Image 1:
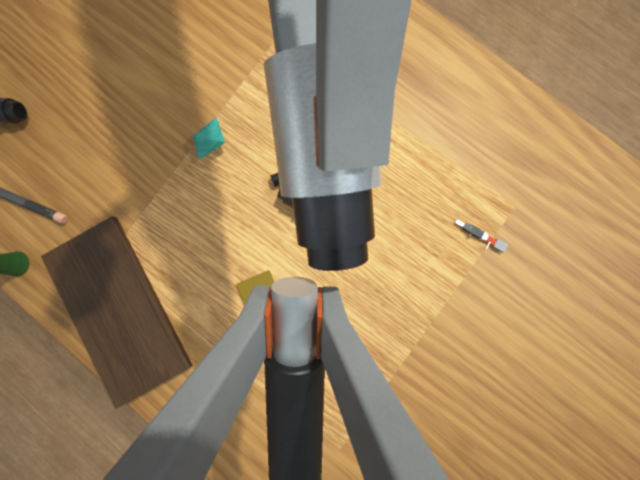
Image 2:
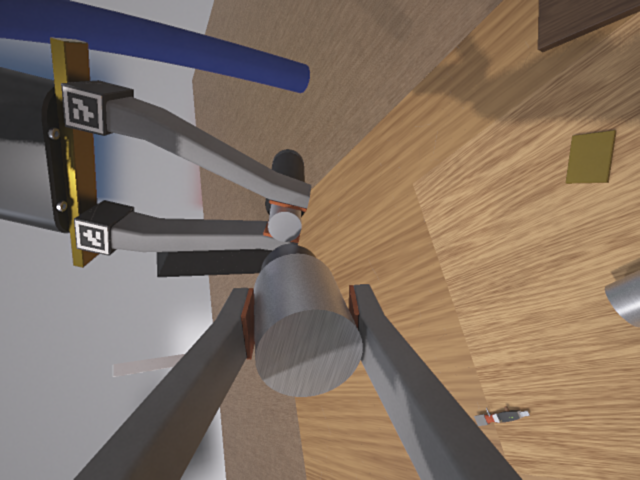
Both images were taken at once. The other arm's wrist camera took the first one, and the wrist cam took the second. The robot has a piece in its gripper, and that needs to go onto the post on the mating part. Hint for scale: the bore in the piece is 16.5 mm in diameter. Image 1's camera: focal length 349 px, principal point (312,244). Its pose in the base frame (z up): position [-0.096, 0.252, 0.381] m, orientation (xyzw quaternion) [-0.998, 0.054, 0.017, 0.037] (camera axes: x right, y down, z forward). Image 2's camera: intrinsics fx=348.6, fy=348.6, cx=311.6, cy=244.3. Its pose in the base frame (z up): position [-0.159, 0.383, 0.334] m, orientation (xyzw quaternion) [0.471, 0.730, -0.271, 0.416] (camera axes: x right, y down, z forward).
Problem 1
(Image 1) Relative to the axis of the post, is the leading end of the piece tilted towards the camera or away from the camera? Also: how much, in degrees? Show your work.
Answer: Leading end at (338,261)
20 mm back along its center line: (332,203)
If it were straight, that would be at (340,204)
The difference has a component of 1.3 px away from the camera
At about 0.71 px/mm, that's 1.3 / 0.71 = 1.8 mm
Its tail end leans asin(1.8 / 20) = 5° that way, so its leading end points towards the camera
So: towards, 5 degrees
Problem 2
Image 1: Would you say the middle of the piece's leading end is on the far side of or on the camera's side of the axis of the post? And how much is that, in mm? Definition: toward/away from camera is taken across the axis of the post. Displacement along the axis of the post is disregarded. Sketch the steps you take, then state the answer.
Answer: Image 1: leading end at (338,261), post at (294,286)
Image 2: leading end at (288,264), post at (284,227)
Let g be the gap along the axis, d the offset away from image 1's camera, and s the offset to the right in image 1
s ≈ 14.7 mm
In image 1 it looks 8.4 mm out along the axis: 0.9 g + 0.44 d - 0.03 s = 8.4
In image 2 it looks 2.8 mm across the axis (right is positive): 0.99 d - 0.16 s = 2.8
Solving: g = 7.3 mm, d = 5.2 mm
So: far side, 5.2 mm
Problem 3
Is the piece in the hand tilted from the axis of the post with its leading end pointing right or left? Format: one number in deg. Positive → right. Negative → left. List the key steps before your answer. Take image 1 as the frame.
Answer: Leading end at (338,261)
20 mm back along its center line: (332,203)
If it were straight, that would be at (340,204)
The difference has a component of 7.8 px left
At about 3.06 px/mm, that's 7.8 / 3.06 = 2.5 mm
Its tail end leans asin(2.5 / 20) = 7° that way, so its leading end points right
So: 7
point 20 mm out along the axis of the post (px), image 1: (294,229)
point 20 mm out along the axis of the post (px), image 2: (283,248)
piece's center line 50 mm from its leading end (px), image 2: (303,328)
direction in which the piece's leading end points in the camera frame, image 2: [-0.16, -0.39, 0.91]
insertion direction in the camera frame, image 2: [-0.04, -0.48, 0.87]
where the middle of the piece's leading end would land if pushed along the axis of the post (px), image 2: (289,255)
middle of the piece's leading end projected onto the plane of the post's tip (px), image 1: (337,280)
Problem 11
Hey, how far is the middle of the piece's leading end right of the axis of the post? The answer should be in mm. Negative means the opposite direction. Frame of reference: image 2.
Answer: 2.5
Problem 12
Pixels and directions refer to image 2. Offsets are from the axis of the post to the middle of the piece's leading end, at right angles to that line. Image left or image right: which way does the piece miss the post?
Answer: Image right
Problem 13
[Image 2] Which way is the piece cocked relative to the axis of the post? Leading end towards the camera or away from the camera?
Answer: away
